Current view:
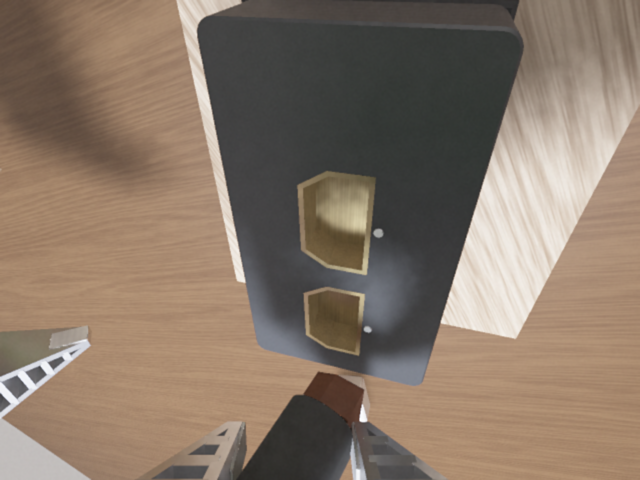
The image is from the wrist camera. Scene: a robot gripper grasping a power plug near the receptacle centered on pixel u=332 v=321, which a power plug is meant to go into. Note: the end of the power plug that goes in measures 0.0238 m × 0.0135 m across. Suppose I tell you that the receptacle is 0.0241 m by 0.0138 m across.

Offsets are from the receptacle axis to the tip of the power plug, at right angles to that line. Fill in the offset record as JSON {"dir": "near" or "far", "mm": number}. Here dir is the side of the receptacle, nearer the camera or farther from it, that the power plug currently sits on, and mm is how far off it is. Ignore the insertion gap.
{"dir": "far", "mm": 16.0}
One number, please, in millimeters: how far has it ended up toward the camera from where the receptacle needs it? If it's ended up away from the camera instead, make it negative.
-16.0 mm
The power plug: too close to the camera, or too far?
Too far
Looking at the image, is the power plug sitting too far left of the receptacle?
No
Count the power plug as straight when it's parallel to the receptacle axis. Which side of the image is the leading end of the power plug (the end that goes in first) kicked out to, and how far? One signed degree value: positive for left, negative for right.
-15°
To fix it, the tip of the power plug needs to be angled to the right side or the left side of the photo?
It needs to be angled to the left side.
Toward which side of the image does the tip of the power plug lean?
Right
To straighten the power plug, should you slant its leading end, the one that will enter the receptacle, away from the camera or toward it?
away
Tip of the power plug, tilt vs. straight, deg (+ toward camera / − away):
3°
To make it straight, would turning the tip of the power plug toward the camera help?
No
